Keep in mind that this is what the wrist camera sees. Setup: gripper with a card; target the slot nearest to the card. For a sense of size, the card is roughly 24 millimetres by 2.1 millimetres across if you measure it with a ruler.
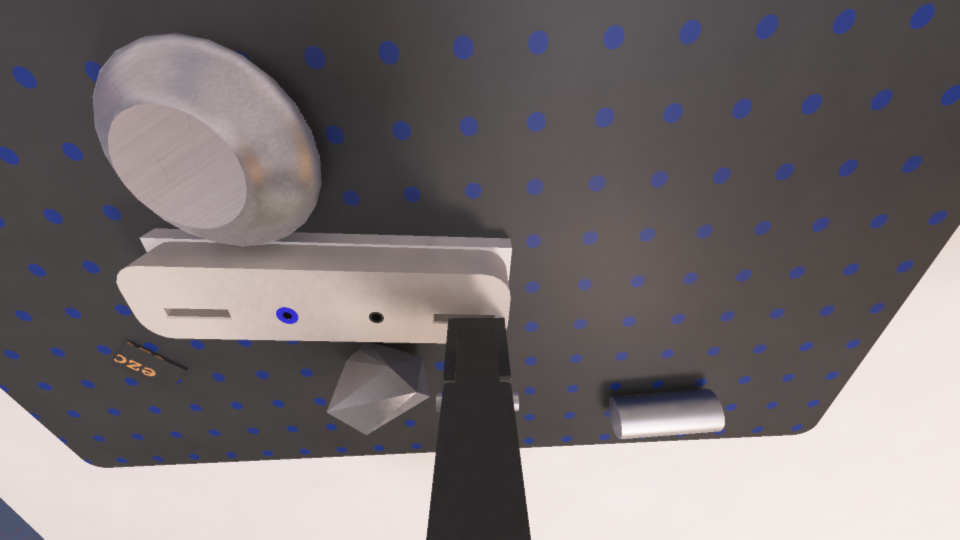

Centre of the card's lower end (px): (476, 319)
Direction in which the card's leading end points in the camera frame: [-0.02, -0.54, 0.84]
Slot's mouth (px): (463, 319)
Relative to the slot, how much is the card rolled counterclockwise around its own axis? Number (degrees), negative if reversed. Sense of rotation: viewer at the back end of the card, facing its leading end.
+2
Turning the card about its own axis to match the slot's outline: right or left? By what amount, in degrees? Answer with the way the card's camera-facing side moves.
Right, 2°
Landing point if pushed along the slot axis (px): (476, 319)
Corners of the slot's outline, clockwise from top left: (433, 314), (494, 316), (494, 323), (433, 322)
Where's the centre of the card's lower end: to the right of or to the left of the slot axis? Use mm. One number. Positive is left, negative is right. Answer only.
-5.4
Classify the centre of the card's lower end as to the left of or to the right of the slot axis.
Right
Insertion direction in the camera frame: [-0.02, -0.54, 0.84]
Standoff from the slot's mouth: 0.1 mm
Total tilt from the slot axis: 0°
